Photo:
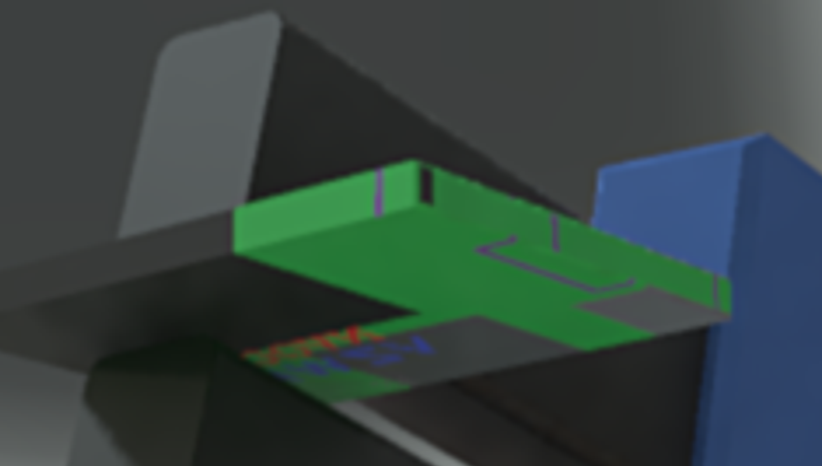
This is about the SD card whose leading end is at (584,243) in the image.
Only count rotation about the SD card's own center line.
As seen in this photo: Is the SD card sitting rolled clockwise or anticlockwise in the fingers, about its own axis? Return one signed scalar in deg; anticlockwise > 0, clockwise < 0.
11.3
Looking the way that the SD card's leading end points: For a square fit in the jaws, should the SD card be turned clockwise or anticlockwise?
Anticlockwise
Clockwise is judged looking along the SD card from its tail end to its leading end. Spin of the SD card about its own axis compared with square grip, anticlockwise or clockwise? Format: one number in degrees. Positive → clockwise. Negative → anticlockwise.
11.3
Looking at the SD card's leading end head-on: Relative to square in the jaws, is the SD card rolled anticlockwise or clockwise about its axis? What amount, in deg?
11.3° anticlockwise
